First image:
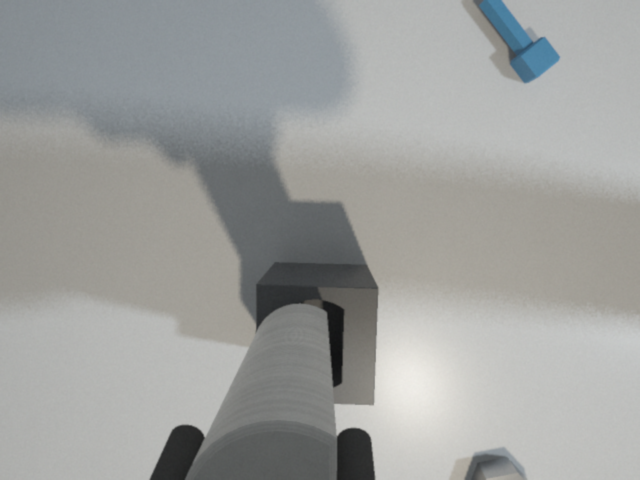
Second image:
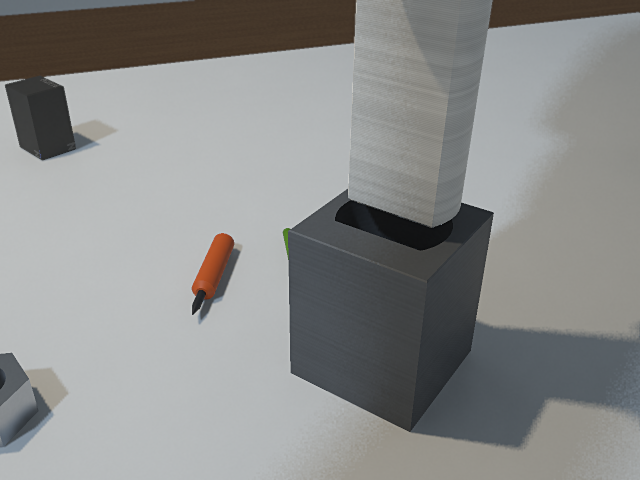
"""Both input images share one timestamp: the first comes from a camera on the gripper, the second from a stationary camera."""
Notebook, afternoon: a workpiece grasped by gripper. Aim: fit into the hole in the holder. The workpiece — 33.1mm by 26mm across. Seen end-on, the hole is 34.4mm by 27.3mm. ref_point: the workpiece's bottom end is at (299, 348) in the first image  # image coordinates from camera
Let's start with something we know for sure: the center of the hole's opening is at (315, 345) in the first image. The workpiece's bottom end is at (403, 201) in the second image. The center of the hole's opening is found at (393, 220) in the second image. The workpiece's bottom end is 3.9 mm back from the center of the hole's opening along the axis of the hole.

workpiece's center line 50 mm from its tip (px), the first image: (292, 410)
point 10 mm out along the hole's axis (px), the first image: (314, 355)
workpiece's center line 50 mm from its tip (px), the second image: (420, 32)
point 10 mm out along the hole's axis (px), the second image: (396, 190)
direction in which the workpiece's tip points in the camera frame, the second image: [-0.01, 0.82, 0.57]
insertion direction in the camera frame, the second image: [-0.01, 0.85, 0.53]
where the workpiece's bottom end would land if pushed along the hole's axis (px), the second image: (402, 212)
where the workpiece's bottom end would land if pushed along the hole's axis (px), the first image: (300, 345)

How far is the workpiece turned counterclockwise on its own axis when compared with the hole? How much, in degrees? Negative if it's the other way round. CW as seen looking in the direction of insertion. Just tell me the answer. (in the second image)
1

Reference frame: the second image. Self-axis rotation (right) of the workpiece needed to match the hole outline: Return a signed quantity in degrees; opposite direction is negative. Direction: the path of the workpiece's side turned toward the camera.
-1

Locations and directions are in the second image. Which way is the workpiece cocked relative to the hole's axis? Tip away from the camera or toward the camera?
away

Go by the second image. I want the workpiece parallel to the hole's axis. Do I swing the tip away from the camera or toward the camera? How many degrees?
toward, 2 degrees

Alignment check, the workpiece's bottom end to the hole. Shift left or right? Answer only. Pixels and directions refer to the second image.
left

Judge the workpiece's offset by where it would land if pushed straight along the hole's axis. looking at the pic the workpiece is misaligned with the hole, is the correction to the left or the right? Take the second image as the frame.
to the left

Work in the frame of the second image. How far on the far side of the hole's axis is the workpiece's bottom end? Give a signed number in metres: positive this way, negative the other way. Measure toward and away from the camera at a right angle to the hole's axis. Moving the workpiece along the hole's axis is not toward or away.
0.005

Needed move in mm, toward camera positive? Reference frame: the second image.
5 mm

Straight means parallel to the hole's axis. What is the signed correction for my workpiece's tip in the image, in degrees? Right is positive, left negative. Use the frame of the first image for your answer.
2°

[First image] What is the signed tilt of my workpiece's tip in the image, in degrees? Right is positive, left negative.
-2°
